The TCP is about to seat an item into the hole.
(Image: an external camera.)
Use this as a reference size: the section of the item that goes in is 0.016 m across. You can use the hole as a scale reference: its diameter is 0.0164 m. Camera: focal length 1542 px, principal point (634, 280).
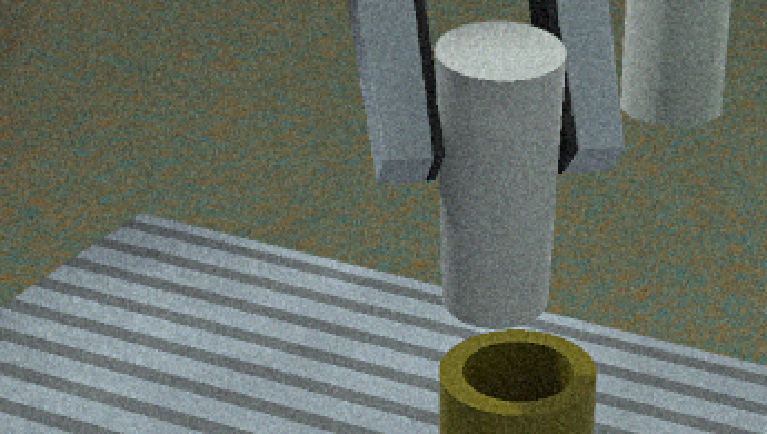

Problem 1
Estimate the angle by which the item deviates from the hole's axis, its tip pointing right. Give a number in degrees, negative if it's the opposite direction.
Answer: 0
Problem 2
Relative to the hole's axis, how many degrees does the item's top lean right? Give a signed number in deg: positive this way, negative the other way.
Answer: 0
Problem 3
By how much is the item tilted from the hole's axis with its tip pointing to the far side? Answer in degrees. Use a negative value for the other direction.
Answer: 6
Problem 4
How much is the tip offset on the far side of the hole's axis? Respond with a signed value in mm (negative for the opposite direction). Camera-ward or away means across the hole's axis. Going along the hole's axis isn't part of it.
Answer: 0.3
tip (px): (495, 297)
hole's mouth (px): (518, 370)
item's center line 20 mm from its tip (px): (498, 178)
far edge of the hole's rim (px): (518, 341)
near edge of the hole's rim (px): (517, 401)
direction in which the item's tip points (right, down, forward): [-0.07, 0.82, 0.57]
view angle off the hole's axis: 57°
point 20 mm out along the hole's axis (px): (521, 251)
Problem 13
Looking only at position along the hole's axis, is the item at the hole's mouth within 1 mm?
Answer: no
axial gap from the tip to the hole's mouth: 12.2 mm
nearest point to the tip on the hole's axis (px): (520, 299)
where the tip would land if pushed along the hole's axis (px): (493, 369)
